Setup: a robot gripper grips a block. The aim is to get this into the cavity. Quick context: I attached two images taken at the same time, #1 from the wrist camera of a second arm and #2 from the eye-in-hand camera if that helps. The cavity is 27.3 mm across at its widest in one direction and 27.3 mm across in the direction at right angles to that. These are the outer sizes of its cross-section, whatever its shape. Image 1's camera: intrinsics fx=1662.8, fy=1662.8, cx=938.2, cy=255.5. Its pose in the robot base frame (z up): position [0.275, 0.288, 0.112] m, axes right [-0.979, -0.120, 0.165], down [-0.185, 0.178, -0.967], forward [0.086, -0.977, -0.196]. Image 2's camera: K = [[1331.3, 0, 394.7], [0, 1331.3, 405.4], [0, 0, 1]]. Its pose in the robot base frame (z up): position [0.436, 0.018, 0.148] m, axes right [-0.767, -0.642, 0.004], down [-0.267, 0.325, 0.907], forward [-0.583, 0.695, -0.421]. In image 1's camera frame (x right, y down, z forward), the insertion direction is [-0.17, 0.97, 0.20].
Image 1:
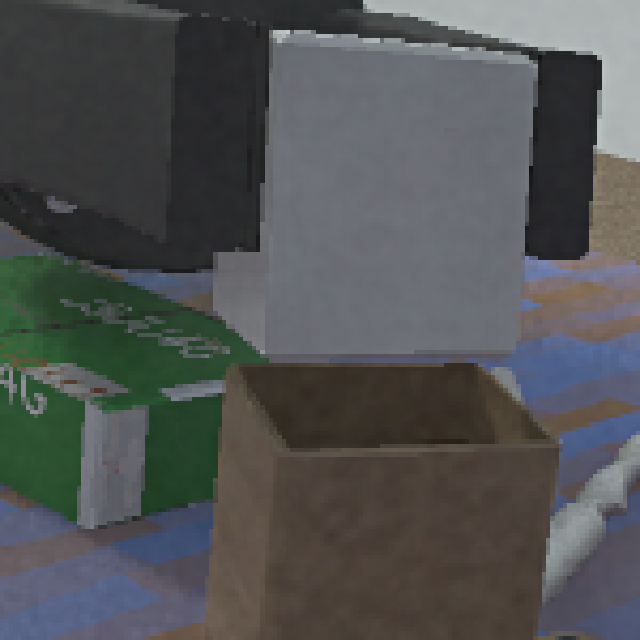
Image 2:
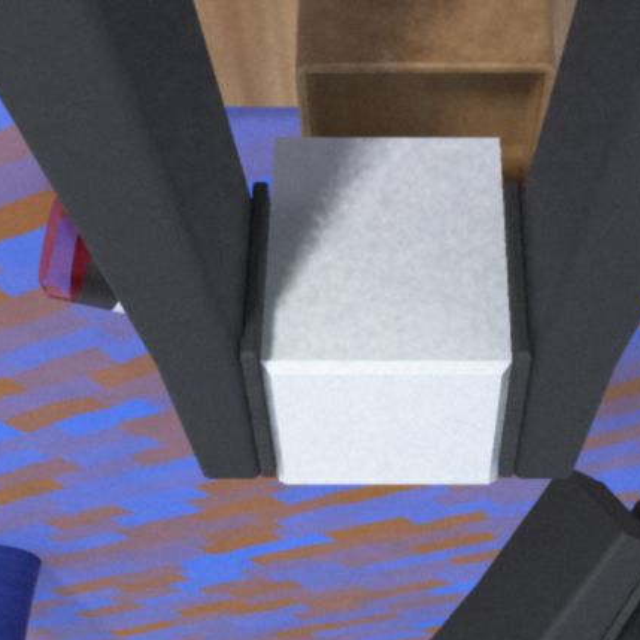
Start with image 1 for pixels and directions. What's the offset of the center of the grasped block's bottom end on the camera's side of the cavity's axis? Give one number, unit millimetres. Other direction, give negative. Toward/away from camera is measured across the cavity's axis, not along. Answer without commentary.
2.6
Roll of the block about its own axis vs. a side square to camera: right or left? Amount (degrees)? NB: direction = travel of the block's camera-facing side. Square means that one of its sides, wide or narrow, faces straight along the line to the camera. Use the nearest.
15° right
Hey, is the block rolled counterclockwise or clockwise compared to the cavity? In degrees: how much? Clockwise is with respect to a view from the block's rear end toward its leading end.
0°
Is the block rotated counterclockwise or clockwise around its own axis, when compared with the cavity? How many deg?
0°
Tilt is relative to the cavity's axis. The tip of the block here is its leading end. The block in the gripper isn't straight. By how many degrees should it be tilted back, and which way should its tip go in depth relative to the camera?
6°, tip away from the camera
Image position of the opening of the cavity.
(391, 402)
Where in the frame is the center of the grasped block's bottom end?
(361, 339)
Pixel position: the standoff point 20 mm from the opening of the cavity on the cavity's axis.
(410, 226)
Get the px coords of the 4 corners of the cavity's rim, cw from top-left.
(236, 365), (474, 363), (553, 440), (289, 450)
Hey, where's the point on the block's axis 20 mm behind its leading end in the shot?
(372, 154)
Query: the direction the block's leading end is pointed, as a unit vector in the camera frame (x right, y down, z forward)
[-0.10, 0.99, 0.10]
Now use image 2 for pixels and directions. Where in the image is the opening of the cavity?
(423, 144)
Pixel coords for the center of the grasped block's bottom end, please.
(387, 204)
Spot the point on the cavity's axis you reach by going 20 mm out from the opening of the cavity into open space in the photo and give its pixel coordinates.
(425, 286)
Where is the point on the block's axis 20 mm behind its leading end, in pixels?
(387, 340)
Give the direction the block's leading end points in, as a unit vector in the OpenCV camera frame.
[0.00, -0.85, 0.52]
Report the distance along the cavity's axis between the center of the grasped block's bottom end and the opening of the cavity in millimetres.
7.7 mm
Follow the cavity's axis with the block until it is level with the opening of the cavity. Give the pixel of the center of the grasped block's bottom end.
(387, 151)
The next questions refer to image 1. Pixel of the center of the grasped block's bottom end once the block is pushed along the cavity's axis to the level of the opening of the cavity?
(354, 407)
